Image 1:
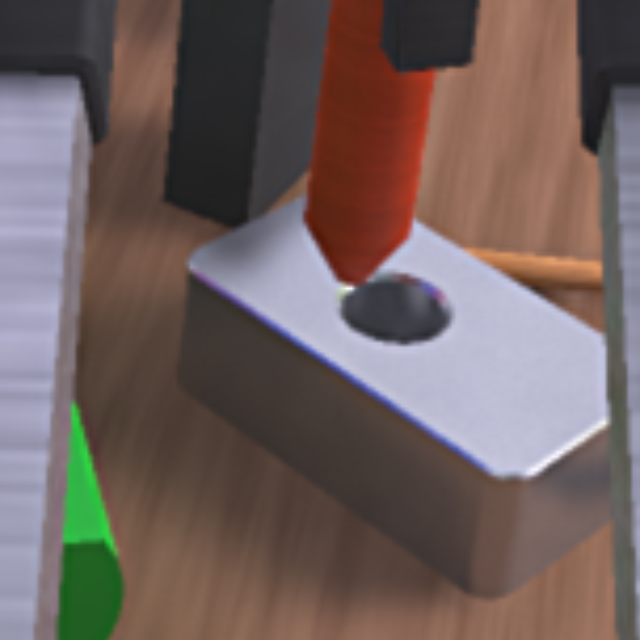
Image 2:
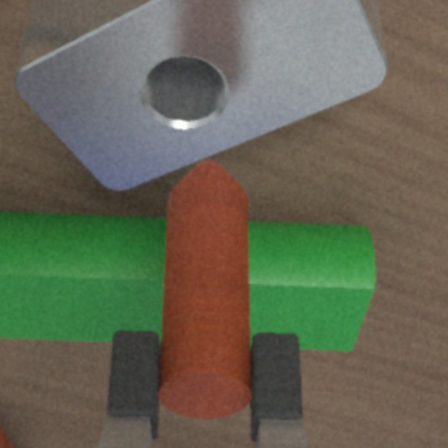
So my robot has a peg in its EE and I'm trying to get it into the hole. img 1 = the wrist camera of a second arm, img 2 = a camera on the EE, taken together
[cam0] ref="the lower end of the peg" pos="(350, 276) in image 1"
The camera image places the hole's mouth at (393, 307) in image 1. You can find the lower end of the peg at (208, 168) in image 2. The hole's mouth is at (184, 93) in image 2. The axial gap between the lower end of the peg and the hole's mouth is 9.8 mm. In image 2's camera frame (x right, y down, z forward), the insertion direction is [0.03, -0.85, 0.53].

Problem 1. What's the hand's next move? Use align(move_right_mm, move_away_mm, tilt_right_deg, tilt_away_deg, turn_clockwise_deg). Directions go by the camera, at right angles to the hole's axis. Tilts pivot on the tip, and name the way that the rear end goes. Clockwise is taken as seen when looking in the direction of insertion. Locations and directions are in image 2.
align(-4.9, -9.1, 0, 0, 0)
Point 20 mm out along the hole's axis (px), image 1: (411, 188)
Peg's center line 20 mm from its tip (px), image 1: (367, 152)
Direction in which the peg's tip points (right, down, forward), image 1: [-0.10, 0.88, 0.46]
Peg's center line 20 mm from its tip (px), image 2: (207, 250)
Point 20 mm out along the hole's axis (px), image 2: (181, 171)
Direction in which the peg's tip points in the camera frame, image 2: [0.03, -0.85, 0.53]
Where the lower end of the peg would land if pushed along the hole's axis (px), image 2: (209, 131)
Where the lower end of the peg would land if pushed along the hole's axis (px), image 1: (342, 334)
